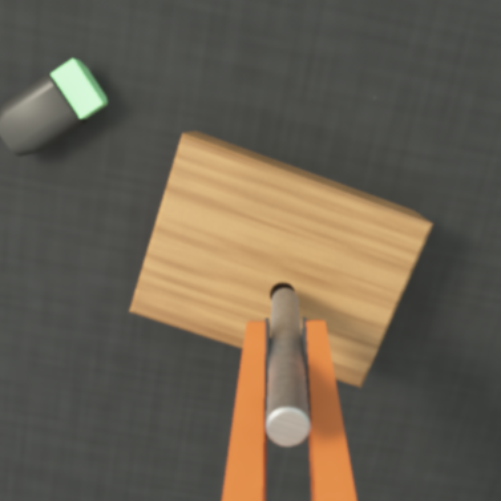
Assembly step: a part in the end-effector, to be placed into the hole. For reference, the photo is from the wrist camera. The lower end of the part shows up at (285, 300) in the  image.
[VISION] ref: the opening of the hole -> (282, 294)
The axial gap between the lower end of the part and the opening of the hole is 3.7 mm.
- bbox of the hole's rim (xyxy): [269, 282, 296, 307]
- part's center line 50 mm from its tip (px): (286, 379)
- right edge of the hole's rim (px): (296, 294)
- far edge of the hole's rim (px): (283, 307)
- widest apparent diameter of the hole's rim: 26 px
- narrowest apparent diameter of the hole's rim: 25 px
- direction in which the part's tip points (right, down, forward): [0.00, -0.28, 0.96]
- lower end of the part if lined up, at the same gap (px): (282, 298)
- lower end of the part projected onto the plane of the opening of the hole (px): (284, 296)

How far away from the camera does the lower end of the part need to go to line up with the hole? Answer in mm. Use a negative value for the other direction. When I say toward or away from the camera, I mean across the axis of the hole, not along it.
-0.5
